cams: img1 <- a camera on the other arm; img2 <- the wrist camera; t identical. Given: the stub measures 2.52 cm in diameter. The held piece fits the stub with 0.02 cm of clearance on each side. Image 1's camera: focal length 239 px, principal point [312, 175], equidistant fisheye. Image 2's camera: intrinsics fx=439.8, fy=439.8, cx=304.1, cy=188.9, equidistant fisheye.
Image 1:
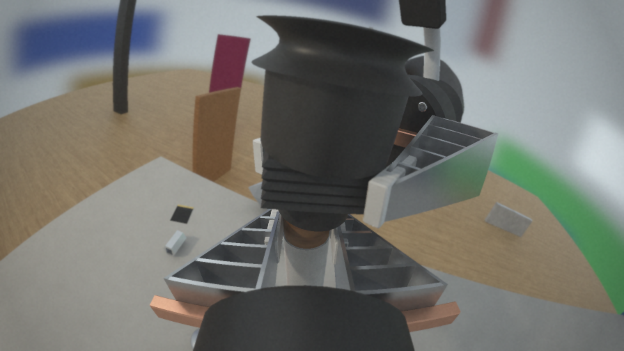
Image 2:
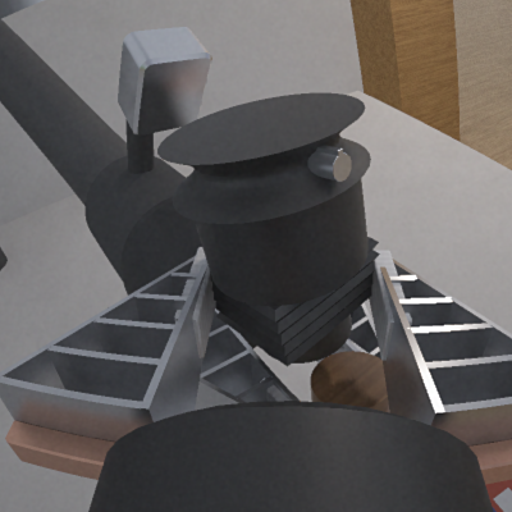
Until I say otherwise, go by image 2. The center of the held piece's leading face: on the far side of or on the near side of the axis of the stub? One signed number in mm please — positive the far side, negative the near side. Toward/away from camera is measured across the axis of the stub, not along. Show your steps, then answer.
Image 2: leading end at [304, 329], stub at [352, 378]
Image 1: leading end at [312, 205], stub at [307, 197]
Let g be the gap along the axis, d the offset away from image 2's camera, and s the offset to the right in image 2
s ≈ -13.9 mm
In image 2 it looks 15.3 mm out along the axis: 0.68 g + 0.73 d + 0.05 s = 15.3
In image 1 it looks -3.2 mm out along the axis: 0.79 g - 0.46 d + 0.41 s = -3.2
Solving: g = 10.3 mm, d = 12.3 mm
Answer: 12.3
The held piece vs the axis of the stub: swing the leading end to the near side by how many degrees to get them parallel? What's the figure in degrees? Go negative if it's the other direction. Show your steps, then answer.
If it were straight, the held piece would be seen about 50° from end-on
It's seen about 47° from end-on
Its rear end leans 50 - 47 = 3° to the near side, so its leading end points to the far side
Answer: 3
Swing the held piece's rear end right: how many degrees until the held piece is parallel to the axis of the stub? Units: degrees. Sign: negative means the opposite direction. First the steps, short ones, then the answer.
Leading end at [304, 329]
50 mm back along its center line: [274, 183]
If it were straight, that would be at [294, 177]
The difference has a component of 19.6 px left
At about 3.94 px/mm, that's 19.6 / 3.94 = 5.0 mm
Its rear end leans asin(5.0 / 50) = 6° that way, so its leading end points right
Answer: 6
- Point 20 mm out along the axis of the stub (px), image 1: [308, 161]
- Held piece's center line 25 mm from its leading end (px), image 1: [323, 150]
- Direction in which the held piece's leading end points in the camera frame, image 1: [-0.15, 0.82, 0.56]
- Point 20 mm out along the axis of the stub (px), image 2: [352, 329]
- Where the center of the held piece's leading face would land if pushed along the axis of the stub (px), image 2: [306, 353]
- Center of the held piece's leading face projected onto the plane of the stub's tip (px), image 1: [312, 223]
